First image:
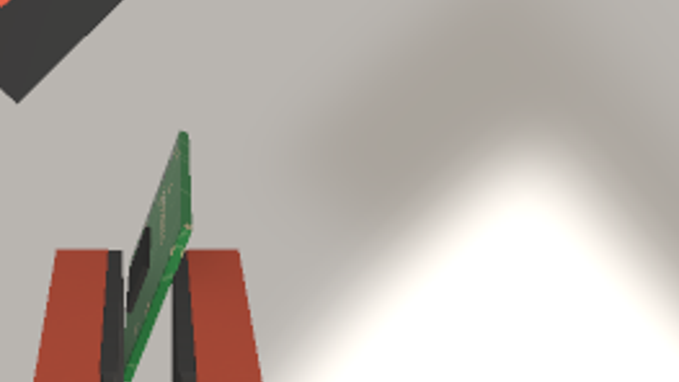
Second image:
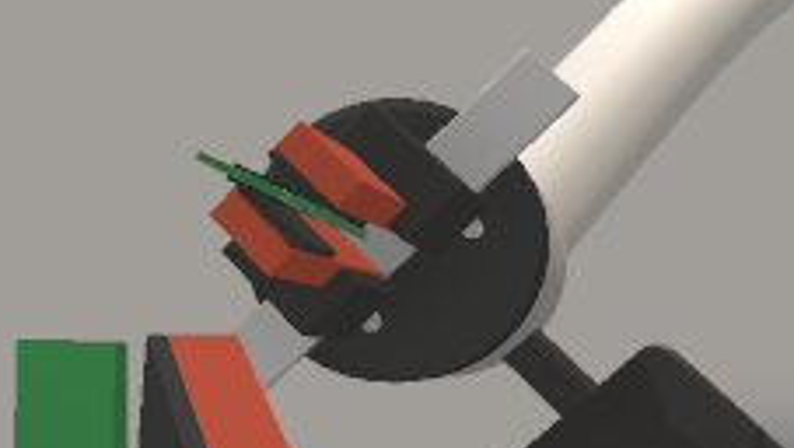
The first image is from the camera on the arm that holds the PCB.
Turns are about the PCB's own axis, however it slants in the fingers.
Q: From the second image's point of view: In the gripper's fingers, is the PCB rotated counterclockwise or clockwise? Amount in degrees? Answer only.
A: counterclockwise, 19°

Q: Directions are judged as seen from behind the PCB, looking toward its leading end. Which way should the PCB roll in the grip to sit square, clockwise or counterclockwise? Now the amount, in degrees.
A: counterclockwise, 19°

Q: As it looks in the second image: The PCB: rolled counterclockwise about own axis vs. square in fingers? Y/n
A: yes
